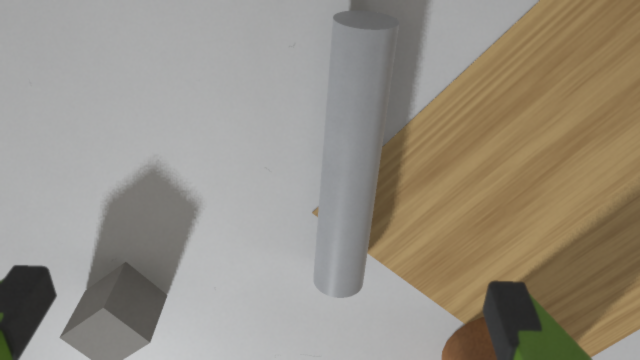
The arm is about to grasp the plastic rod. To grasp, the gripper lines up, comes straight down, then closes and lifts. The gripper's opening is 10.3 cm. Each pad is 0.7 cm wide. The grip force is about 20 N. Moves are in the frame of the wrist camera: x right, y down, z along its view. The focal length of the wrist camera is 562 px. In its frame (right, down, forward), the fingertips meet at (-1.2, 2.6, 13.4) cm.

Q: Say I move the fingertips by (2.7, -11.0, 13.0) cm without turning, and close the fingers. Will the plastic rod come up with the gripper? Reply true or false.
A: false
